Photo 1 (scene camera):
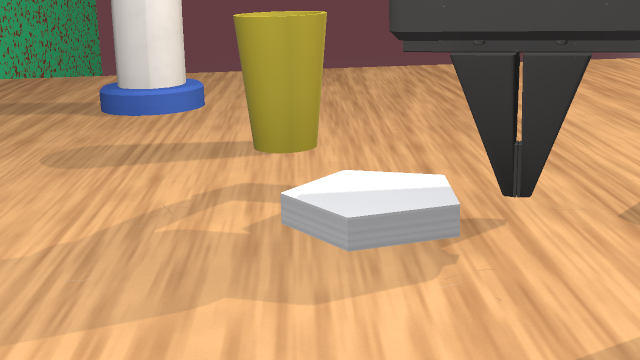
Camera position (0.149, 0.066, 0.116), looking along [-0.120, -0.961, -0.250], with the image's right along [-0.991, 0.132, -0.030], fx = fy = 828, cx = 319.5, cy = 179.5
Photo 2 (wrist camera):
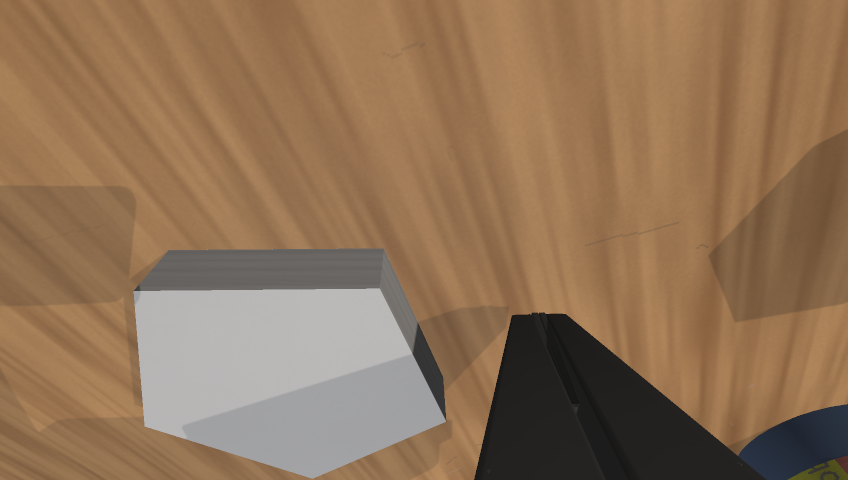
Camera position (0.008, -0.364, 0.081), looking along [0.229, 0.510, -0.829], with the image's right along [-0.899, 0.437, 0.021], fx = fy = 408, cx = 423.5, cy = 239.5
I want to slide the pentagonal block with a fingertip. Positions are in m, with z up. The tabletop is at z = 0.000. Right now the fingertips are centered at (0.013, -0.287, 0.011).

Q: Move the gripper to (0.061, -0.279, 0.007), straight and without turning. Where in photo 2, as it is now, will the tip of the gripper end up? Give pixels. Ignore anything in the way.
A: (381, 386)

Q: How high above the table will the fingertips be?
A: 0.007 m

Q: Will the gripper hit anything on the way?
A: Yes.
